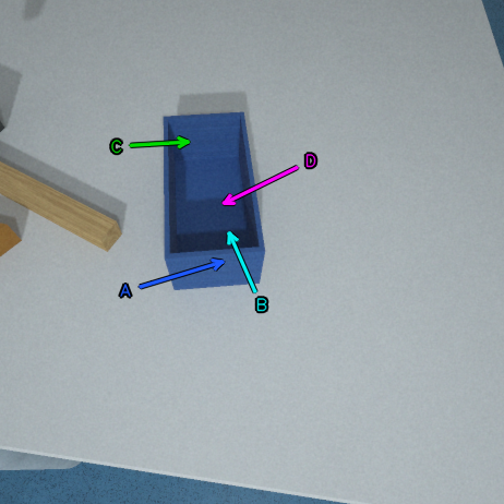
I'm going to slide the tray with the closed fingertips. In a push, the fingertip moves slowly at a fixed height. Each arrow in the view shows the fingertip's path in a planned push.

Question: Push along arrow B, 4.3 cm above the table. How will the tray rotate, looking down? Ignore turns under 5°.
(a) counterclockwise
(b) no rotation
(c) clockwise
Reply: b
